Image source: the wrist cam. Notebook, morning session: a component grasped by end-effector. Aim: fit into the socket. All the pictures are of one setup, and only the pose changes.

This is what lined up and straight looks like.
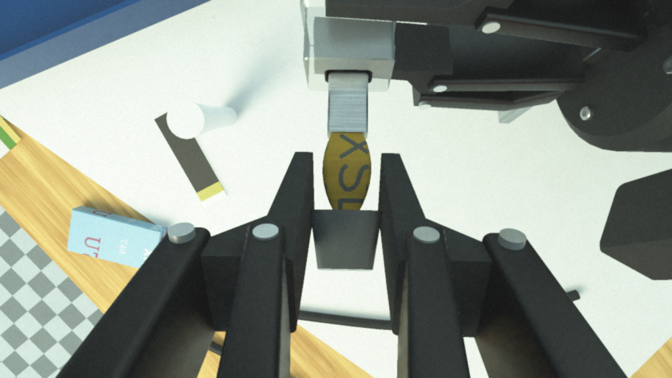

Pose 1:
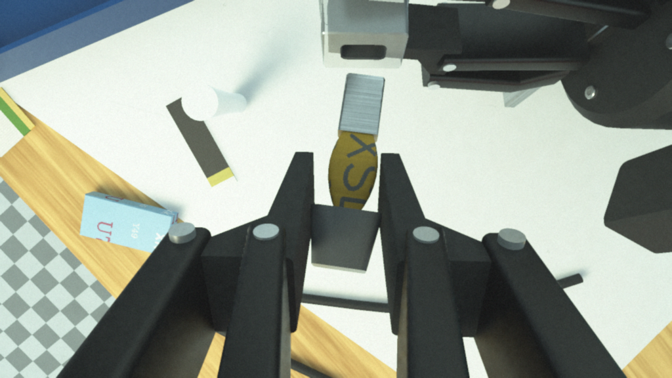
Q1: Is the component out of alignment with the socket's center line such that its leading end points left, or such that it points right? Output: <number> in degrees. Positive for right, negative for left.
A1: +7

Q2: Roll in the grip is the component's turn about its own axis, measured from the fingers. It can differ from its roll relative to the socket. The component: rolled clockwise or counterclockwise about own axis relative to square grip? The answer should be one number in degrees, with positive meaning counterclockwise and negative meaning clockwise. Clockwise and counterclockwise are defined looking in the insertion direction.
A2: 0

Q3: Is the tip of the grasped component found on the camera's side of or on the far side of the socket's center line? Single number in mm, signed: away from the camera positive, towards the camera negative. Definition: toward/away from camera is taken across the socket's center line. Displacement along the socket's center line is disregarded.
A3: -1.8

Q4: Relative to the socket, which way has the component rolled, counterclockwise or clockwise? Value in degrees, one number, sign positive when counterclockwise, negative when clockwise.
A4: 0

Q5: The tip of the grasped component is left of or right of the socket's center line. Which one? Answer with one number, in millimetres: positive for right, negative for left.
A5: +0.7

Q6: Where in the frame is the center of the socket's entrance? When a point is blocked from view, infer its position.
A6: [363, 52]

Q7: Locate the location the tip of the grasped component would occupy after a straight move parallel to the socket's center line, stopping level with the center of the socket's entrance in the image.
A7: [365, 49]

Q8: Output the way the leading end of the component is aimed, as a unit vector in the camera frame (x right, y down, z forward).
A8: [0.14, -0.96, 0.26]

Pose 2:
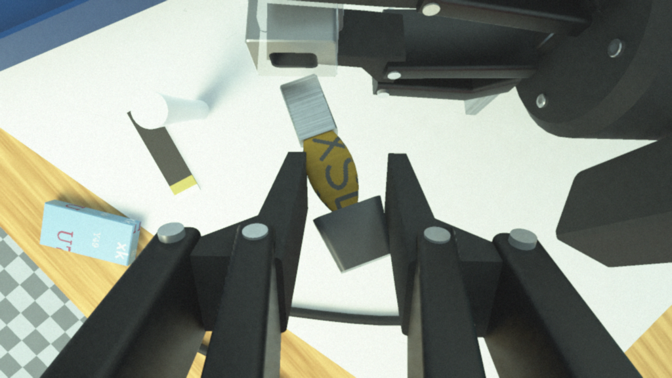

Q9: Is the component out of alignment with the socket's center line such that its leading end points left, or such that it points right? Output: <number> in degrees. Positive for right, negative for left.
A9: -21

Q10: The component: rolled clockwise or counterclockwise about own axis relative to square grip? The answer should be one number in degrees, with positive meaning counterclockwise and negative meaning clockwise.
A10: 0

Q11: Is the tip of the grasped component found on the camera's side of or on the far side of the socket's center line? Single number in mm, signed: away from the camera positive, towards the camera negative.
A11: +1.4

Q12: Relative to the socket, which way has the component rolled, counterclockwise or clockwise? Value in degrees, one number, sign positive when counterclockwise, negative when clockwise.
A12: 0

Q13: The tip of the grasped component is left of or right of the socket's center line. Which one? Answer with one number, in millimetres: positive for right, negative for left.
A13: +1.6

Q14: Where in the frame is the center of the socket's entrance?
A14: [293, 60]

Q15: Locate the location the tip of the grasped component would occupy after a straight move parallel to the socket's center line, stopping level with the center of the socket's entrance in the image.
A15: [299, 63]

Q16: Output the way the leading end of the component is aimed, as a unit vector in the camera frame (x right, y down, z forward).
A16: [-0.34, -0.91, 0.23]
